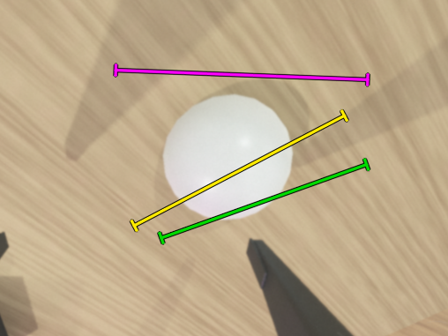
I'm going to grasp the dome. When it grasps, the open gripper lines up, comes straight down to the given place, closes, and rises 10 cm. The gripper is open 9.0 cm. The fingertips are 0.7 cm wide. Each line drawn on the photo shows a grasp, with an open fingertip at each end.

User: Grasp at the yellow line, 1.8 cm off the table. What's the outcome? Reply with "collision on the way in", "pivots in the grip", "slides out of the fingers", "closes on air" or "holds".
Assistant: slides out of the fingers
